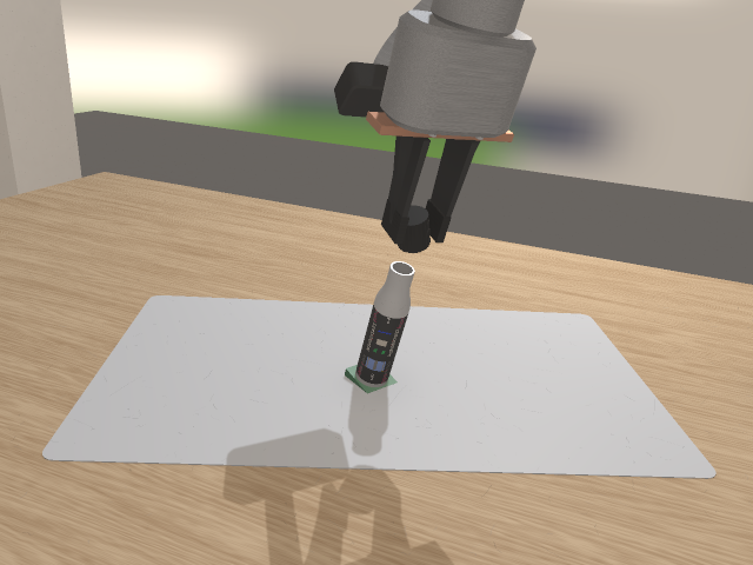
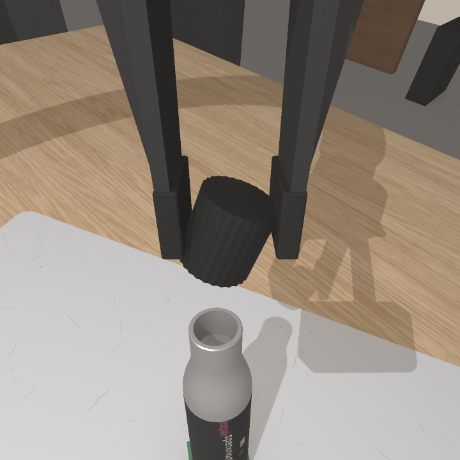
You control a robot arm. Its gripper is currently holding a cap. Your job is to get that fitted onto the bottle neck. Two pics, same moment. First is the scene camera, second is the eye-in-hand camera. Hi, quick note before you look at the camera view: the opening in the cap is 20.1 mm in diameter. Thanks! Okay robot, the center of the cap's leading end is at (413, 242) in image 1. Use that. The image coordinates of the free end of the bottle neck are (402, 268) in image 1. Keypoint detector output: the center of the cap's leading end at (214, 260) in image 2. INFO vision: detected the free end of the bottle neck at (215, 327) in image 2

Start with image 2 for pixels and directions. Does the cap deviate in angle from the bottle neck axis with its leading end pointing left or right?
left
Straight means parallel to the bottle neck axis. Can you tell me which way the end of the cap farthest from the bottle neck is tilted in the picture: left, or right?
Right
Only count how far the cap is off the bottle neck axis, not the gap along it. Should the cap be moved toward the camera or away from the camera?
toward the camera
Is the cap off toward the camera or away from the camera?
away from the camera
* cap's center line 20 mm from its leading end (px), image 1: (411, 220)
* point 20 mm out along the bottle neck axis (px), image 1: (408, 246)
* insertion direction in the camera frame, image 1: [-0.21, 0.81, 0.55]
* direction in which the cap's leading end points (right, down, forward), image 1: [0.11, 0.74, 0.67]
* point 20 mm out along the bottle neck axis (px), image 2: (214, 285)
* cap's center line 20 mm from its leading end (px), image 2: (236, 210)
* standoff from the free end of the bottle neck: 26.4 mm
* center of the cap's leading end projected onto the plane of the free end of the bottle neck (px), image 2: (216, 315)
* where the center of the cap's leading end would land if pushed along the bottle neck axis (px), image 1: (405, 272)
